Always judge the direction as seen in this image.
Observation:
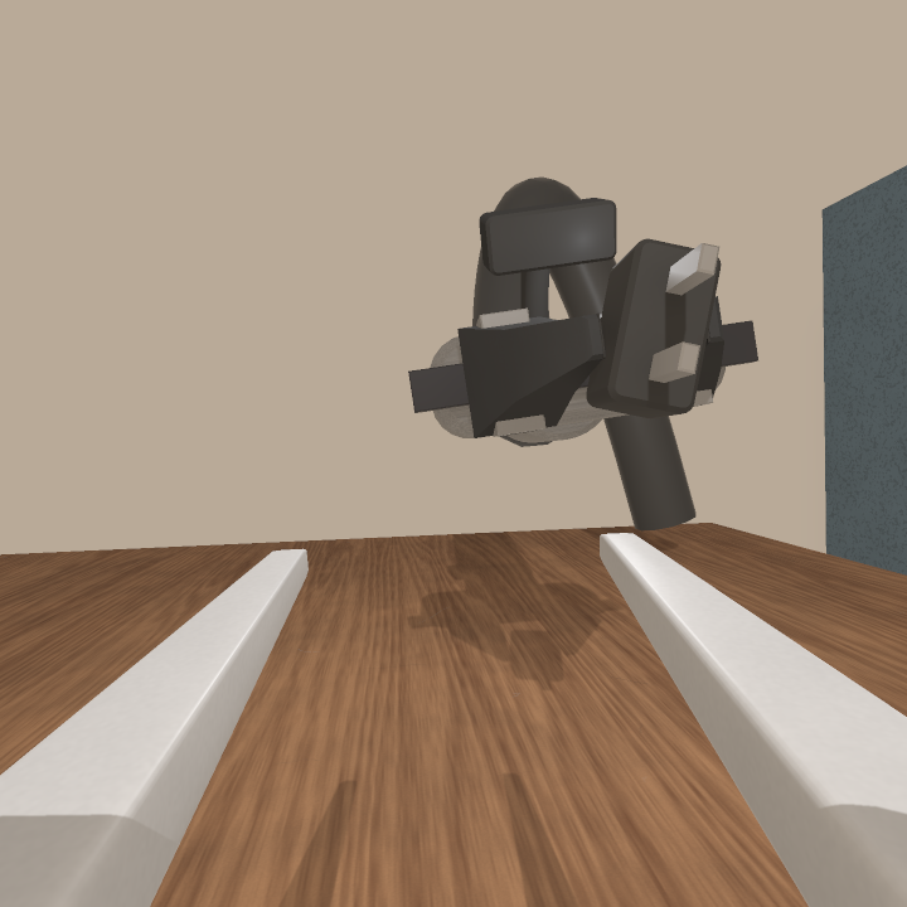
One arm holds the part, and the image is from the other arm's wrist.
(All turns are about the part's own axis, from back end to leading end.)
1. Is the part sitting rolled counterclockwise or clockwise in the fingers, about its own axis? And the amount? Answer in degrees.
Clockwise, 20°
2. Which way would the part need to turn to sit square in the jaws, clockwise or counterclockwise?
Counterclockwise
